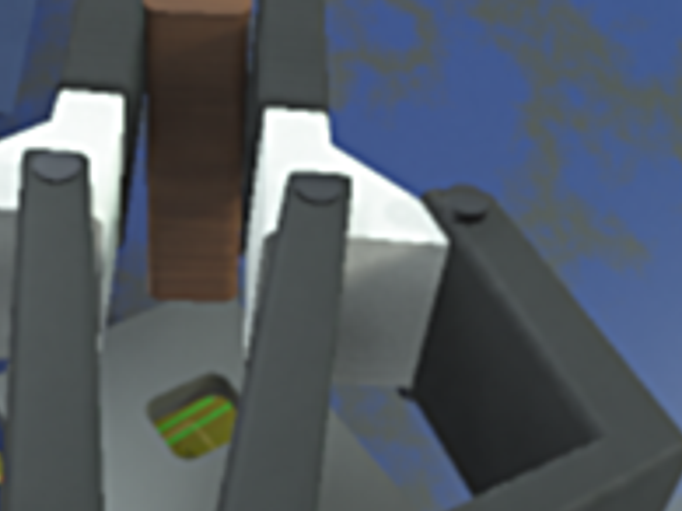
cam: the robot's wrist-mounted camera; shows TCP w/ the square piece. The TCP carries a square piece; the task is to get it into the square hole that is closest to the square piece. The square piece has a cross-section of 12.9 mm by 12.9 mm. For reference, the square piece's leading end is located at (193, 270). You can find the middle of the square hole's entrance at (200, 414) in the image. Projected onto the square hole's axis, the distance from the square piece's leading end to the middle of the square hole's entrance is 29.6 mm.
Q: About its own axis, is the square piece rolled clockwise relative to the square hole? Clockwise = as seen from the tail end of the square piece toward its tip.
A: yes
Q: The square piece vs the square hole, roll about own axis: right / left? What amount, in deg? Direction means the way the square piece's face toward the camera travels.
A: left, 32°
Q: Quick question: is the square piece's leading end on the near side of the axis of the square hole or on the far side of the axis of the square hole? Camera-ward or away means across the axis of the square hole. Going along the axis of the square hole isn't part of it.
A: far side
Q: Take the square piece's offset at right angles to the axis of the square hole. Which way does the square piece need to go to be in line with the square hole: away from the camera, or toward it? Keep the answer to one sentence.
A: It needs to go toward the camera.
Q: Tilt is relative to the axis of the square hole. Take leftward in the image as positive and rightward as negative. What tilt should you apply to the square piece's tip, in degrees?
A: -4°
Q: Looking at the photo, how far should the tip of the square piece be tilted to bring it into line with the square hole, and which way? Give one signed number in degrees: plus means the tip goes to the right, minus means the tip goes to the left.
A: 4°
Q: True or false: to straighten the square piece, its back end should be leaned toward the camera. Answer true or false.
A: false
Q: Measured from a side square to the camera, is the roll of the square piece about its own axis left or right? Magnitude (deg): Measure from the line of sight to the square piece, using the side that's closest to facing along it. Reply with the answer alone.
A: left, 2°
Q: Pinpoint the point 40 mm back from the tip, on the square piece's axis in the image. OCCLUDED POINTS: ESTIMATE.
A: (198, 42)
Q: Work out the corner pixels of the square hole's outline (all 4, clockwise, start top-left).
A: (138, 404), (218, 367), (264, 425), (181, 466)
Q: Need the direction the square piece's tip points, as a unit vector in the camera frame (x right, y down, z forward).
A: [-0.06, 0.78, 0.63]
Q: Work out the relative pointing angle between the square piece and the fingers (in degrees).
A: 91°
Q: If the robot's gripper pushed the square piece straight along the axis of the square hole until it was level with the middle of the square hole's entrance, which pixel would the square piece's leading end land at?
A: (205, 407)
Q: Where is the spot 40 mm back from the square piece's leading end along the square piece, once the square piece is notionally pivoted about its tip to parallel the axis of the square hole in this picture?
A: (174, 36)
